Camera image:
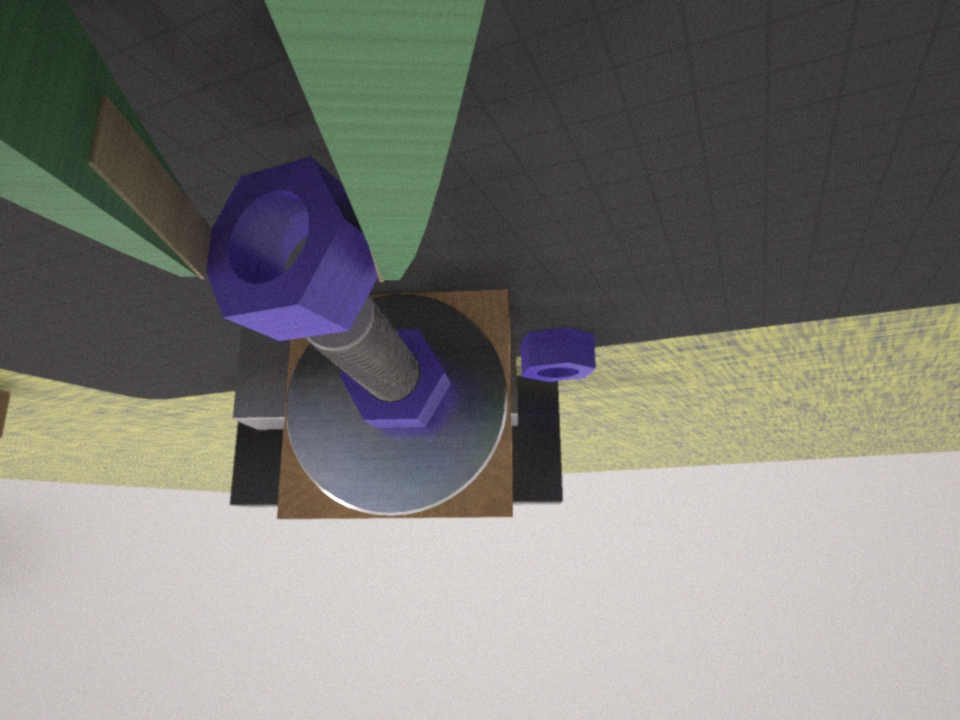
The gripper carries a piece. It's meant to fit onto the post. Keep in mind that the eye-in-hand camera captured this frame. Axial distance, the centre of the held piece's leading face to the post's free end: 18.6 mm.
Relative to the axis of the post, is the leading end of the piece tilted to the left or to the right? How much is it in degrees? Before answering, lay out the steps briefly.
Leading end at (319, 268)
10 mm back along its center line: (290, 250)
If it were straight, that would be at (303, 249)
The difference has a component of 14.3 px to the left
At about 4.61 px/mm, that's 14.3 / 4.61 = 3.1 mm
Its back end leans asin(3.1 / 10) = 18° that way, so its leading end points to the right
Answer: 18° right
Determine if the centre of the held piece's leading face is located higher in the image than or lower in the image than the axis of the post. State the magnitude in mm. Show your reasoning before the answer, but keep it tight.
Leading end at (319, 268), post at (336, 313)
Gap along the axis ≈ 18.6 mm
Pushed straight on, it lands at (344, 298)
Its miss has a component of 14.8 px toward the top of the picture
Scale that way ≈ 3.72 px/mm
Offset = 14.8 / 3.72 = 4.0 mm
Answer: 4.0 mm higher
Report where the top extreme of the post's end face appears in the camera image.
(338, 280)
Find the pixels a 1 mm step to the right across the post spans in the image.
3.9
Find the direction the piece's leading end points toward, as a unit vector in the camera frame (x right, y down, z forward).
[0.39, 0.25, 0.88]
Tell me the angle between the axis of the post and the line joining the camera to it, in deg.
27
